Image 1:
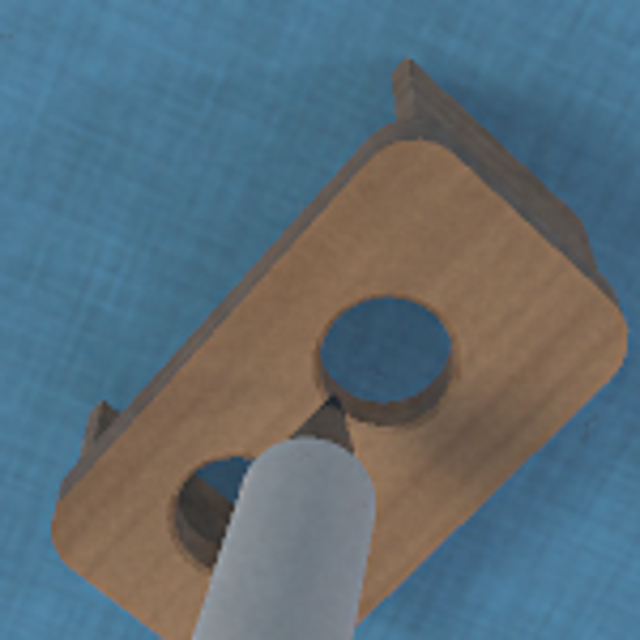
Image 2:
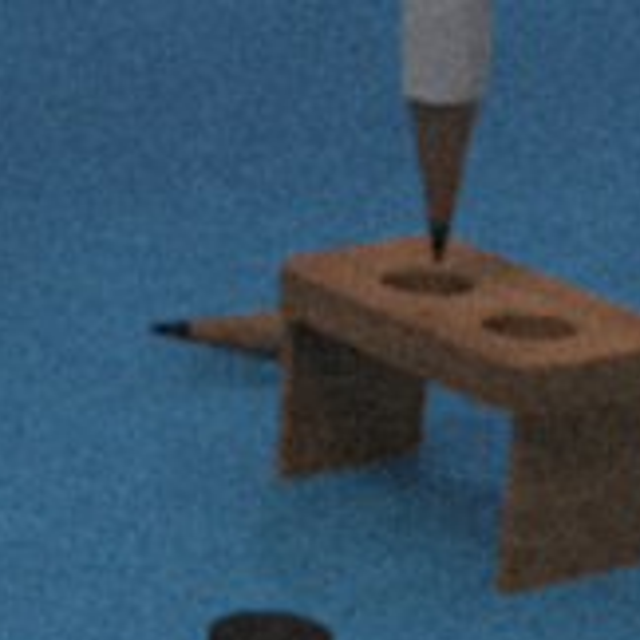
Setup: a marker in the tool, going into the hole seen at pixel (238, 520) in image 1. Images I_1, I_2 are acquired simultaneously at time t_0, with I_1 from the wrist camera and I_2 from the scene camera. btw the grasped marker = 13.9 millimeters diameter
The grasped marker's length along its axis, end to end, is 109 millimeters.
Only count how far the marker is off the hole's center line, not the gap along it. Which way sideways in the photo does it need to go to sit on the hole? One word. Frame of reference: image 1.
left

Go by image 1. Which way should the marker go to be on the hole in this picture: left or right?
left

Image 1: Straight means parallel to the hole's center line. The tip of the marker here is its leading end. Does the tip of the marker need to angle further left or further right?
Further left

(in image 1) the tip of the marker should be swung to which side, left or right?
left

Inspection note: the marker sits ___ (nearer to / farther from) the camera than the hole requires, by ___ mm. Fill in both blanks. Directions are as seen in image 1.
Nearer to, 17.5 mm

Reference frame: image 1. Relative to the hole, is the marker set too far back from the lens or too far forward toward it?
Too far forward toward the lens, 17.5 mm.

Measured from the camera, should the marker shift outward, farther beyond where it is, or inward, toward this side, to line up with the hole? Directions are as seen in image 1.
Outward

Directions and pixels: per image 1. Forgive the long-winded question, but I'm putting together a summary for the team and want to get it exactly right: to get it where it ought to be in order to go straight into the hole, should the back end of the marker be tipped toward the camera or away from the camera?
Away
